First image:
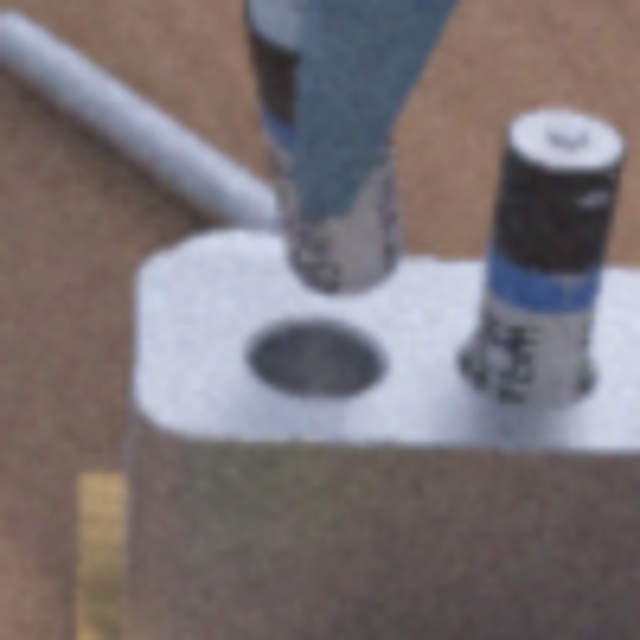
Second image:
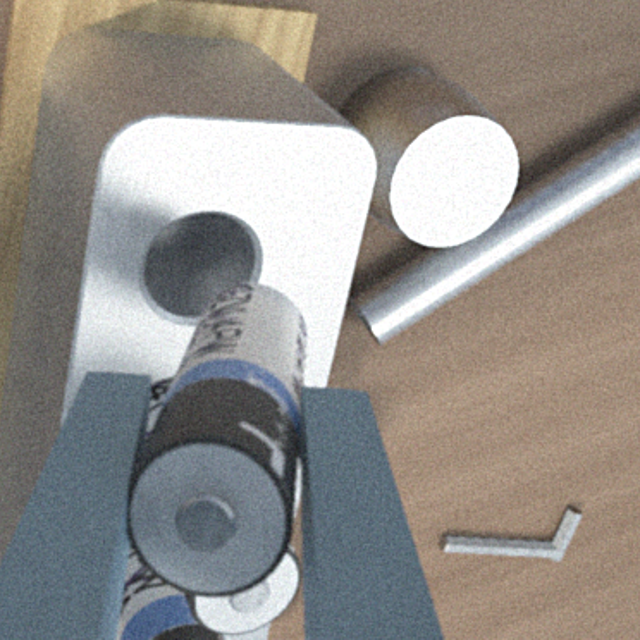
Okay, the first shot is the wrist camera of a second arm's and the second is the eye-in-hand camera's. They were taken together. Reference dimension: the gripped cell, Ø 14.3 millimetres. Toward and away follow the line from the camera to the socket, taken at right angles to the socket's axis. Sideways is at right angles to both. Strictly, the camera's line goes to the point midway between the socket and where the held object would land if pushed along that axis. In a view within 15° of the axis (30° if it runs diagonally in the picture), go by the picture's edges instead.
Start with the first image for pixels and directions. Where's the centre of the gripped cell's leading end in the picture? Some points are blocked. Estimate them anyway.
(344, 248)
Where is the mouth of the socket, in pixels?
(316, 357)
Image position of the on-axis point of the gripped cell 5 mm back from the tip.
(341, 226)
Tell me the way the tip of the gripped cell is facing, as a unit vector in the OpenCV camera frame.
[-0.03, 0.44, 0.90]
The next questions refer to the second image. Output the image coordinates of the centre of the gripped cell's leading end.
(252, 336)
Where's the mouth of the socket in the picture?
(202, 269)
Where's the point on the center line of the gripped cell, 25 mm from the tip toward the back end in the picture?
(234, 408)
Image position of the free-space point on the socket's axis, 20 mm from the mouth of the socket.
(251, 346)
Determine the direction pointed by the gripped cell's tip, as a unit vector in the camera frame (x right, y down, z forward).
[0.13, -0.11, 0.99]
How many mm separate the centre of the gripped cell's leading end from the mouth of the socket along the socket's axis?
14.1 mm
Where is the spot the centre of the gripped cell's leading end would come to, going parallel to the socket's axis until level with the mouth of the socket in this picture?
(217, 283)
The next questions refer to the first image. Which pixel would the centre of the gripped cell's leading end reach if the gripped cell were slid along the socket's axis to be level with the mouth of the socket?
(333, 345)
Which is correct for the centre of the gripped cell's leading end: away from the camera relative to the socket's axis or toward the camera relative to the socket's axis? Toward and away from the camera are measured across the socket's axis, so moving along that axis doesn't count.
away
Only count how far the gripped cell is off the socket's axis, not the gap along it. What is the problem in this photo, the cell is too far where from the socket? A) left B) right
B
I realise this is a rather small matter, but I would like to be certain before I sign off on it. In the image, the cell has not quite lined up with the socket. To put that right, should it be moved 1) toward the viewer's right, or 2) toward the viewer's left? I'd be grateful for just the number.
2
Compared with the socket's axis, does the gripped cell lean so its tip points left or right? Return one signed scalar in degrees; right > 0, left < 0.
8
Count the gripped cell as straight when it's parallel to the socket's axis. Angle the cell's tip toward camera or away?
toward
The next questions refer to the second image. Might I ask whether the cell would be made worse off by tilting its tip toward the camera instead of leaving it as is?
No
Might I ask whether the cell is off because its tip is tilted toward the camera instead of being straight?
No
